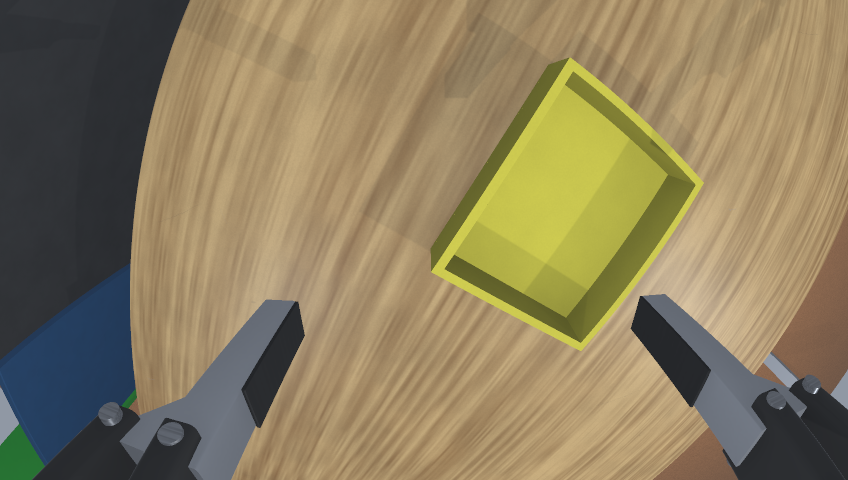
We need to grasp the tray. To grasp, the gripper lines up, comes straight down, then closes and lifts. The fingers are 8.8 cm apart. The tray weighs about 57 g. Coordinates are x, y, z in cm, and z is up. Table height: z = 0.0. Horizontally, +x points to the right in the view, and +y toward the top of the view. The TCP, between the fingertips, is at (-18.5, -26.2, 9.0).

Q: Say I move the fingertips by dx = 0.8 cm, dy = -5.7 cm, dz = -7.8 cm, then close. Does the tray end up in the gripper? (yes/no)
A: no

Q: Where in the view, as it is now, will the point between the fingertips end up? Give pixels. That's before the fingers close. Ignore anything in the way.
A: (468, 330)

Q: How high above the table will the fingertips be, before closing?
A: 1.1 cm
